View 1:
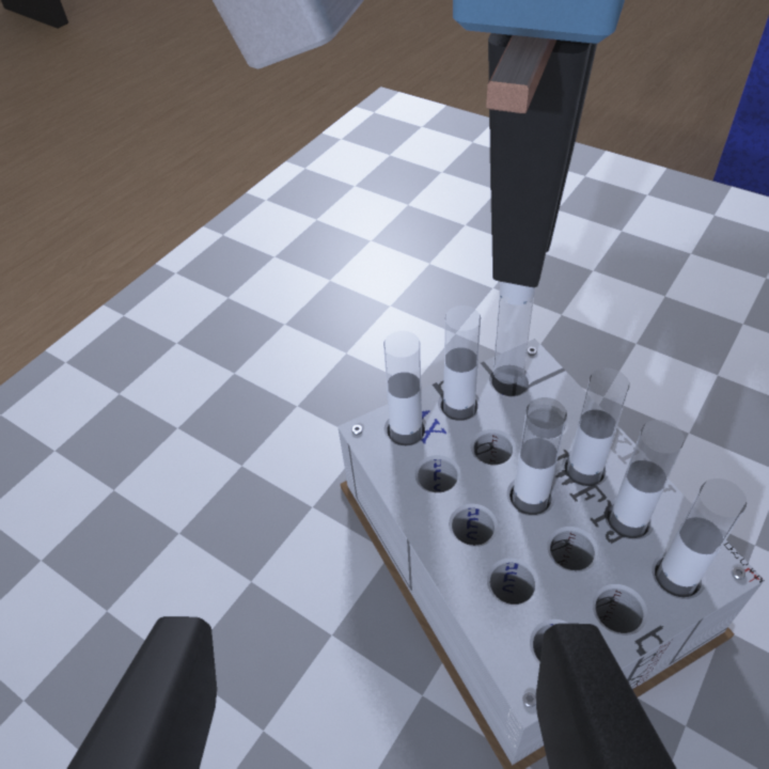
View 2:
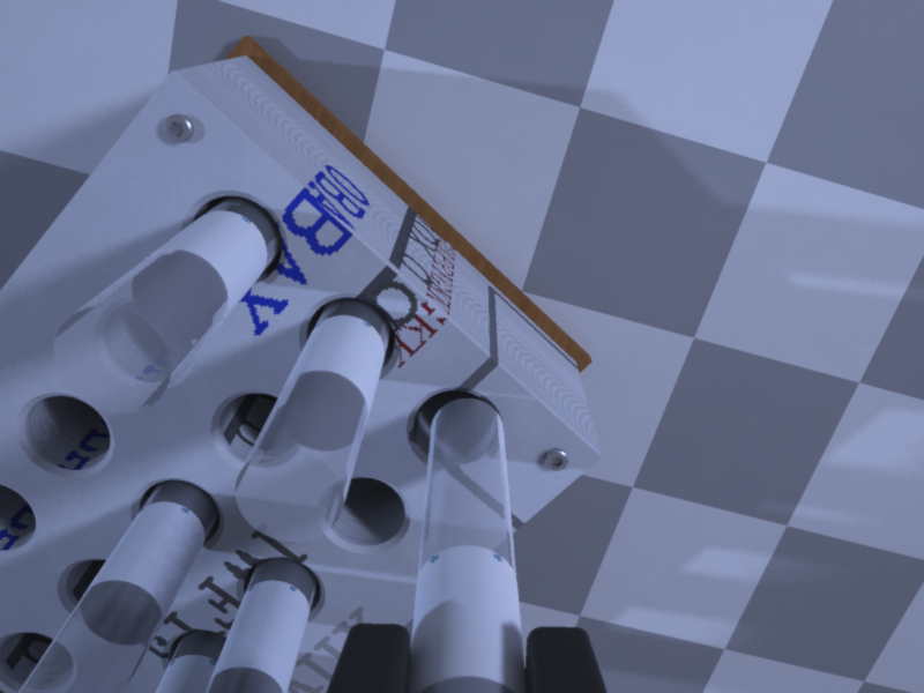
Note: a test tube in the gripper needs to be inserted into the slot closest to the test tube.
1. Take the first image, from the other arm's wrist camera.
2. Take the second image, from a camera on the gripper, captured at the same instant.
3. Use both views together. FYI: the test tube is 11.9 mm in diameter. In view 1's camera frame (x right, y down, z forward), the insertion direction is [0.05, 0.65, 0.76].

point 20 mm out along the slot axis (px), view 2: [451, 496]
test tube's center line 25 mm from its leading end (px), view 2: [467, 511]

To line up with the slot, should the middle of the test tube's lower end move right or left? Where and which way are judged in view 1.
right

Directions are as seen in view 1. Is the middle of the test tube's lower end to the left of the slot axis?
yes

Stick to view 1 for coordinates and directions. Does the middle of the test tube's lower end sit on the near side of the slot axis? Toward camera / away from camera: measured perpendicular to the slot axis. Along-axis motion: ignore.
no

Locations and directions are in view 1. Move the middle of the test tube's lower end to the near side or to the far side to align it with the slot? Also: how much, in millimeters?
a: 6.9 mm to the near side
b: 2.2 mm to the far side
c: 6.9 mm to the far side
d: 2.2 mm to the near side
d

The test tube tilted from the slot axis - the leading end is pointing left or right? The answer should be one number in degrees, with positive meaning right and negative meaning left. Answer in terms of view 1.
+1
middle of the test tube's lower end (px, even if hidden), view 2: [467, 428]
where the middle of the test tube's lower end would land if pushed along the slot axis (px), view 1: [508, 376]
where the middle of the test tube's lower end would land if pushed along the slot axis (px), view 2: [467, 424]
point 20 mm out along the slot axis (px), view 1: [514, 345]
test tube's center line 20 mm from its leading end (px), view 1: [512, 337]
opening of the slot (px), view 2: [455, 431]
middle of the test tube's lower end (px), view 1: [508, 373]
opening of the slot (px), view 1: [510, 380]

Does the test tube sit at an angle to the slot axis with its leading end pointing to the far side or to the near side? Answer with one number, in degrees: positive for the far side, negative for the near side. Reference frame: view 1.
-1

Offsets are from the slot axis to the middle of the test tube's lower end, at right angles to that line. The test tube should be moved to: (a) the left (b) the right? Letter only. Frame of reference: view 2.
a

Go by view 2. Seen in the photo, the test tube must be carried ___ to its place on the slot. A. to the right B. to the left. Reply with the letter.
B
